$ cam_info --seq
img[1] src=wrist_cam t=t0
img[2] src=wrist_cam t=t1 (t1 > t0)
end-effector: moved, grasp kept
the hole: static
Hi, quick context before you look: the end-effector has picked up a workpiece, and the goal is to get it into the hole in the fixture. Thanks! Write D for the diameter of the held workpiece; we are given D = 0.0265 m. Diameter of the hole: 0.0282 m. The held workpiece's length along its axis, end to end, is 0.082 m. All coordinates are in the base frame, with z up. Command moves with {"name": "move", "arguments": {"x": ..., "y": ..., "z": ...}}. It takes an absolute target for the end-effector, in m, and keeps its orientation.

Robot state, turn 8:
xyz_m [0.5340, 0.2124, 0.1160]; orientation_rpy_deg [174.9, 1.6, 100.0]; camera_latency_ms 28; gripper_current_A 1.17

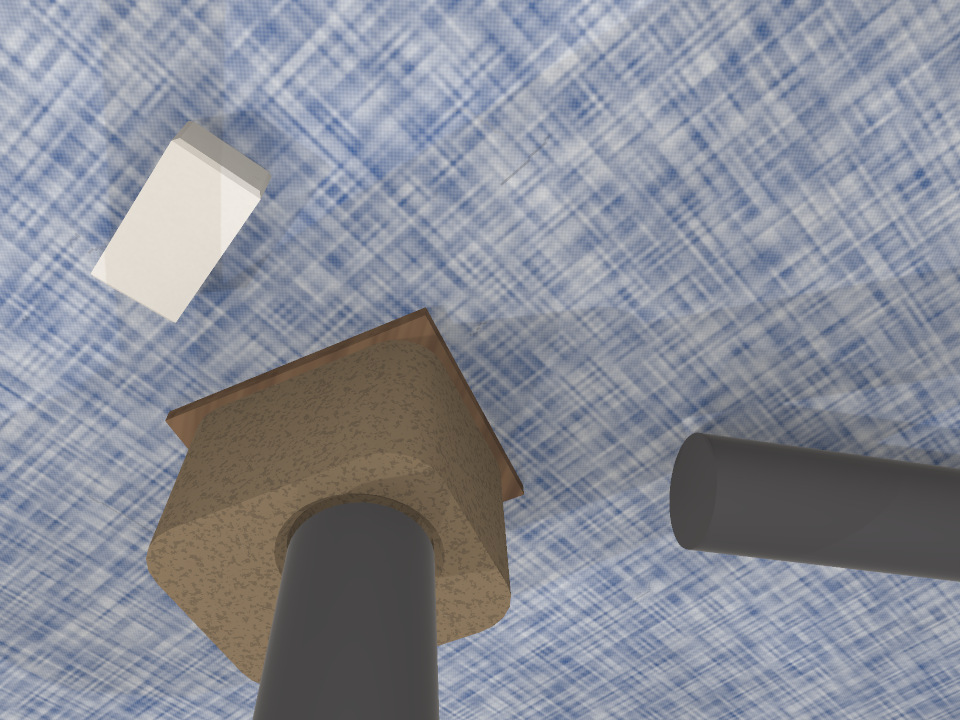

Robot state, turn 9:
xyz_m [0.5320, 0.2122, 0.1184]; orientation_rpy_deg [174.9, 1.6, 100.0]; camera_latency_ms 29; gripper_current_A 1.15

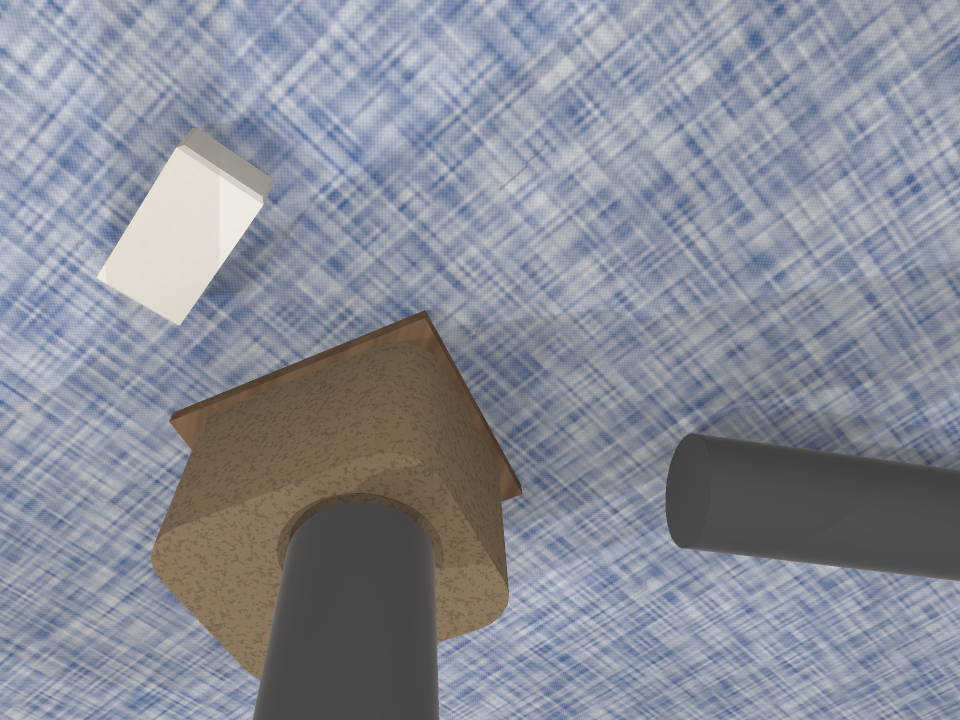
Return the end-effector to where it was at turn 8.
{"name": "move", "arguments": {"x": 0.5340, "y": 0.2124, "z": 0.1160}}
